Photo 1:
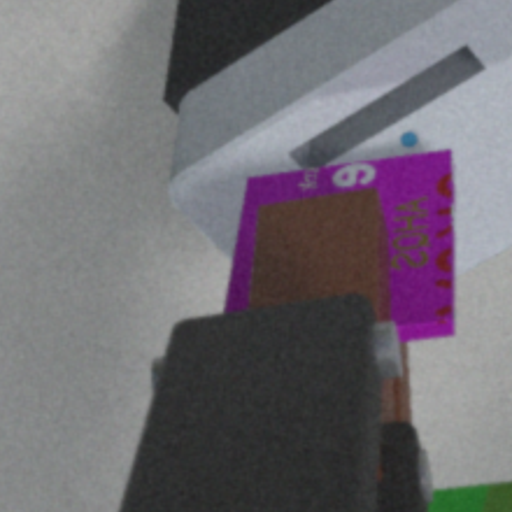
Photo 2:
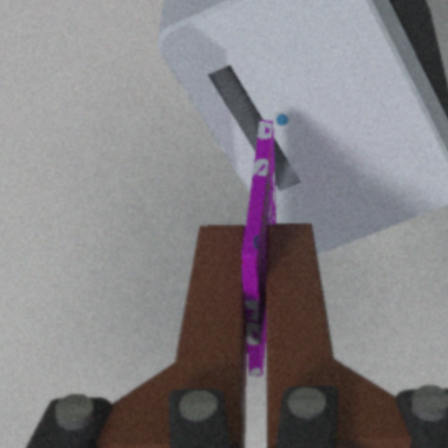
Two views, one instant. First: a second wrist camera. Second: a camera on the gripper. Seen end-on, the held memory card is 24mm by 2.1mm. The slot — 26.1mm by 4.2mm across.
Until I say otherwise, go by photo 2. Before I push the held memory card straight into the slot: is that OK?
No. Swing the held memory card's rear end 4 deg to the right and 2 deg toward the viewer, pivoting on its leading end. Roll it 25 deg anticlockwise, as seen from its rear end. Shift the held memory card 2 mm to the left and 5 mm toward the viewer. Then slide it straight in.
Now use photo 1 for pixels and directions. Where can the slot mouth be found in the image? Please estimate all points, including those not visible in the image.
[385, 111]
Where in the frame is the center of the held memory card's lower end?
[350, 169]
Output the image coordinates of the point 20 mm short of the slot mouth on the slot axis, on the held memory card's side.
[388, 216]
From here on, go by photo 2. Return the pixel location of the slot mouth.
[255, 130]
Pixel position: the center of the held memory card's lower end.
[268, 179]
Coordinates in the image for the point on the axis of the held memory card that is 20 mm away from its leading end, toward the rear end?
[259, 262]
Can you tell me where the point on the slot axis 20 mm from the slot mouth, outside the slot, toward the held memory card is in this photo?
[255, 203]
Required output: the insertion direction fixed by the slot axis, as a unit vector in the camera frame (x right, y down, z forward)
[-0.02, -0.59, 0.81]
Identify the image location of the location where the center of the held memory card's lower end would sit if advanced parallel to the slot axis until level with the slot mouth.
[268, 152]
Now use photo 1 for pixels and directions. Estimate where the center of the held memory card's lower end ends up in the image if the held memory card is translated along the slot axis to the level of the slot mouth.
[350, 131]
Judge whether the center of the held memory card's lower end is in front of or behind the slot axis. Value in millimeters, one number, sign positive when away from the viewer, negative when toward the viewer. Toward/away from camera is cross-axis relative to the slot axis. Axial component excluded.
3
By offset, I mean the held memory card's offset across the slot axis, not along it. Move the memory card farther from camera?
No
